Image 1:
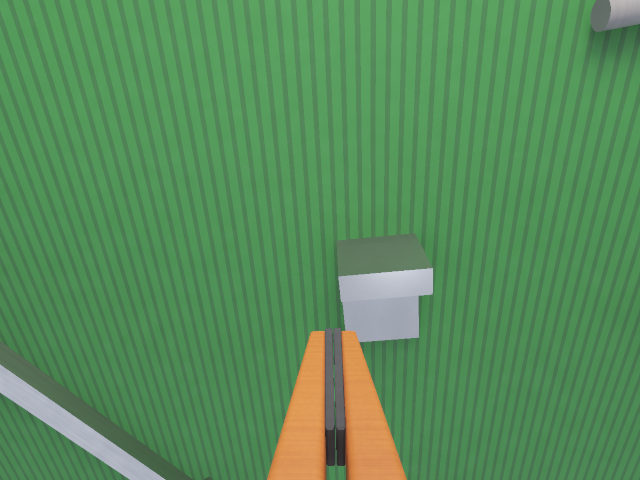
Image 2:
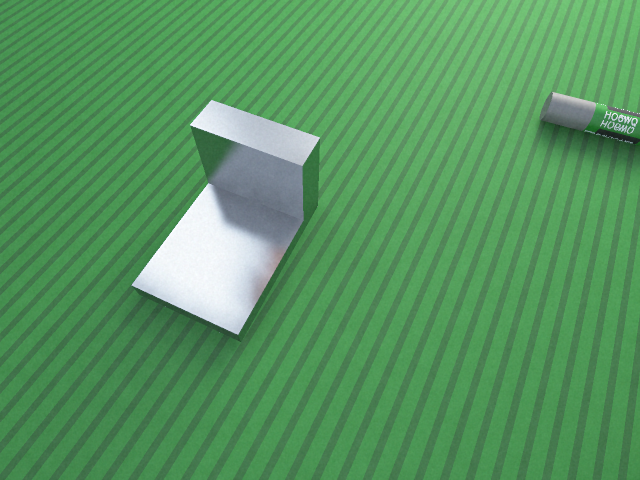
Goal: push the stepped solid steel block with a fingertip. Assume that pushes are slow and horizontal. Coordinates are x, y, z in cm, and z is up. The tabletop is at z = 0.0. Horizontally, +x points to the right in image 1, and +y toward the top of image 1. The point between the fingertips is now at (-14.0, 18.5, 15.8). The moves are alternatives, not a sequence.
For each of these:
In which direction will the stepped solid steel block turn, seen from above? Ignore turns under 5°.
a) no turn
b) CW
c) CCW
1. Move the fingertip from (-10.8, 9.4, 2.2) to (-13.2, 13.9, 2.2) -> b
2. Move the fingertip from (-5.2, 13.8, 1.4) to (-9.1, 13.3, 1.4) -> c
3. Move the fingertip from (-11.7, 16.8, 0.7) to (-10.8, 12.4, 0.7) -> a
